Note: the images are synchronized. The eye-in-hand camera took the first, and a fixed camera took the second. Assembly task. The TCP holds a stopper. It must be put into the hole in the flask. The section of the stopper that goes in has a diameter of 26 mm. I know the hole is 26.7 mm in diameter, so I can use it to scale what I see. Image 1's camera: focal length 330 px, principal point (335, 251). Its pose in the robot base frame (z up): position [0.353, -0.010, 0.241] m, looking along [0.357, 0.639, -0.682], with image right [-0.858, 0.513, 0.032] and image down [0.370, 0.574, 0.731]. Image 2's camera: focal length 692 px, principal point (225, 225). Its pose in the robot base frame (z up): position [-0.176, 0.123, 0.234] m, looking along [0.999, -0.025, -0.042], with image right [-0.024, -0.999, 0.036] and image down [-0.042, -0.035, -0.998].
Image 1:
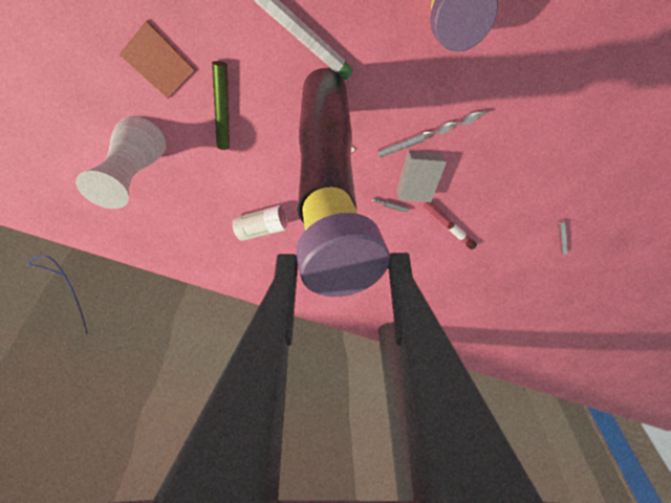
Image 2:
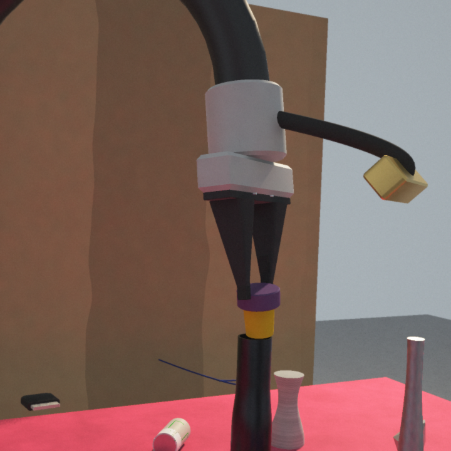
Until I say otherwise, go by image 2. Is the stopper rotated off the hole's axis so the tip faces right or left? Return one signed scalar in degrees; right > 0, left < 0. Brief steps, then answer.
Tip at (259, 333)
30 mm back along its center line: (258, 299)
If it were straight, that would be at (261, 298)
The difference has a component of 2.4 px left
At about 1.19 px/mm, that's 2.4 / 1.19 = 2.0 mm
Its back end leans asin(2.0 / 30) = 4° that way, so its tip points right
Answer: 4
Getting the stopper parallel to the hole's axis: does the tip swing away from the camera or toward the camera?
toward
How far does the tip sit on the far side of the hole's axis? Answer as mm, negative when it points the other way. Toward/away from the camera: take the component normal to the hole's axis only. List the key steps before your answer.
Image 2: tip at (259, 333), hole at (255, 336)
Image 1: tip at (327, 207), hole at (327, 210)
Let g be the gap along the axis, d the offset away from image 2's camera, and s the offset to the right in image 2
s ≈ 3.9 mm
In image 2 it looks 2.5 mm out along the axis: 0.98 g + 0.2 d = 2.5
In image 1 it looks 0.2 mm across the axis (right is positive): -0.89 d - 0.45 s = 0.2
Solving: g = 3.0 mm, d = -2.2 mm
Answer: -2.2
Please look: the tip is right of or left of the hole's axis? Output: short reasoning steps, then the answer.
Tip at (259, 333), hole at (255, 336)
Gap along the axis ≈ 3.0 mm
Pushed straight in, it lands at (259, 337)
Its miss has a component of 4.6 px right
Scale that way ≈ 1.18 px/mm
Offset = 4.6 / 1.18 = 3.9 mm
Answer: right
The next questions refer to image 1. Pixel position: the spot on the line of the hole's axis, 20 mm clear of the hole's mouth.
(327, 239)
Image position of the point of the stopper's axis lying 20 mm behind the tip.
(336, 236)
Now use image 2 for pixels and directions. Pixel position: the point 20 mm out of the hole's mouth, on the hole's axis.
(255, 313)
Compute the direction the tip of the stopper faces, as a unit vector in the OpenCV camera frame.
[0.04, 0.98, 0.20]
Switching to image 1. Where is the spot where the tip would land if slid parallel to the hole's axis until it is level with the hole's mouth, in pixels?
(327, 203)
